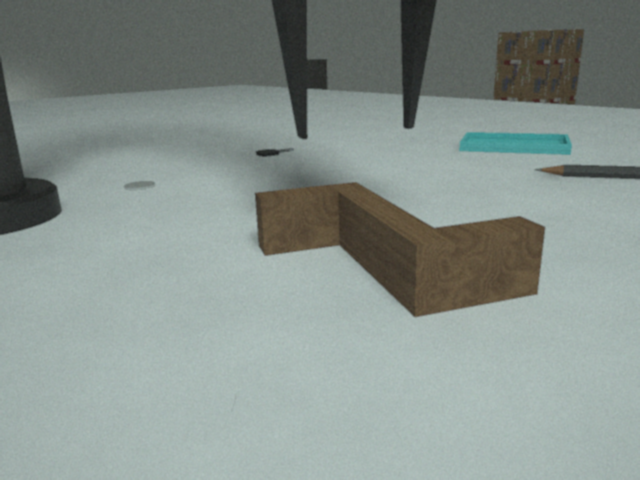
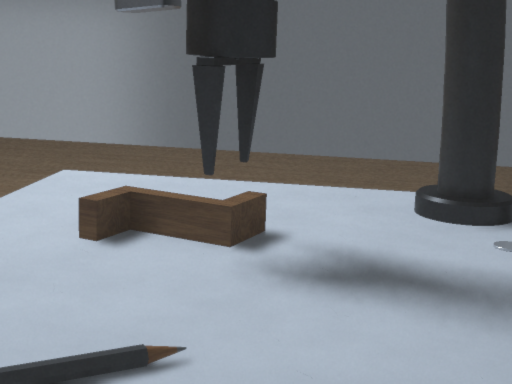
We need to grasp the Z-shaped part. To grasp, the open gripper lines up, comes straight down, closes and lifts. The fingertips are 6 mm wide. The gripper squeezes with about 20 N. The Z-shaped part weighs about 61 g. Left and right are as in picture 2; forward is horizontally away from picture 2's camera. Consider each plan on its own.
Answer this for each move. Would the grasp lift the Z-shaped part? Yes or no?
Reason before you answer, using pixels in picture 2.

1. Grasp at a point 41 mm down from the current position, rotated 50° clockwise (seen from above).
Open fingertips: (185, 224) and (265, 220)
Their height above the table: 18 mm
Way in: clear.
The fingers overlap it by 13 mm from their tips.
They meet a corner or a slope.
That's too steep for friction to hold.
Answer: No

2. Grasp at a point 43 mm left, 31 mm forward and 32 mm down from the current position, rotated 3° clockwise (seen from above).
Open fingertips: (151, 207) and (191, 193)
Their height above the table: 27 mm
Way in: clear.
The fingers overlap it by 4 mm from their tips.
Width at the pads: 16 mm
Once gripped, the pads press on it head-on.
Weight: about 61 g
Center of mass: (175, 215), 3 mm horizontally from the middle of where it's gripped
The pads can hold that.
Answer: Yes
